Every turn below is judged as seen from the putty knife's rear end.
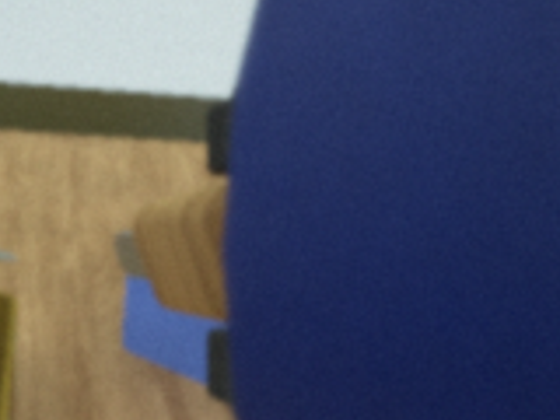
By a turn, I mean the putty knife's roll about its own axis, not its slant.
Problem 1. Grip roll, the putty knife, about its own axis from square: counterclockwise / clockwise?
counterclockwise
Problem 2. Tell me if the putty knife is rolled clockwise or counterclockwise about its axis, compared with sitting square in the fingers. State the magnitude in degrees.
counterclockwise, 19.7 degrees
